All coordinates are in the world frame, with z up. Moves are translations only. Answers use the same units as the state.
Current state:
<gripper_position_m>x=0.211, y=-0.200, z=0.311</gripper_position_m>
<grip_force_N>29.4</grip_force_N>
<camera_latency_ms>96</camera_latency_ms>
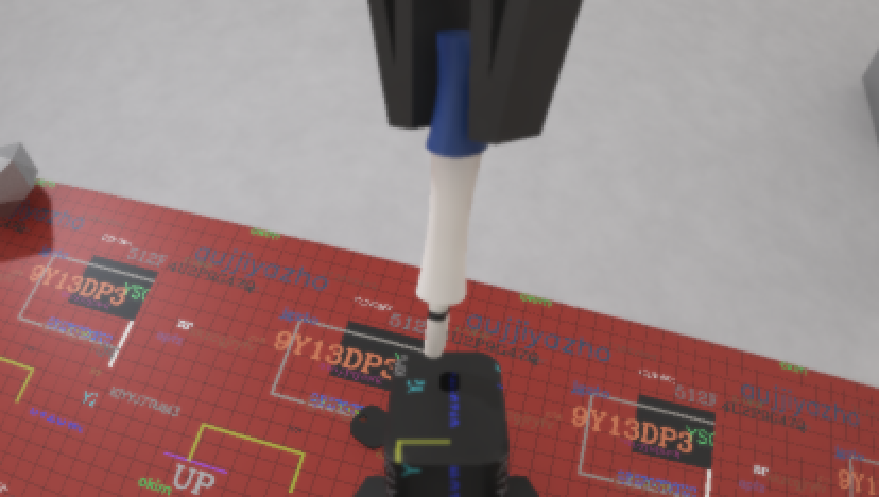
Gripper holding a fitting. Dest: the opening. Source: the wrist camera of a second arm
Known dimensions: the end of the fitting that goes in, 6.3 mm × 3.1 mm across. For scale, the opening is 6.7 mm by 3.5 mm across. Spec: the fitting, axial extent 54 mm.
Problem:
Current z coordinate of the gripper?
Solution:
0.311
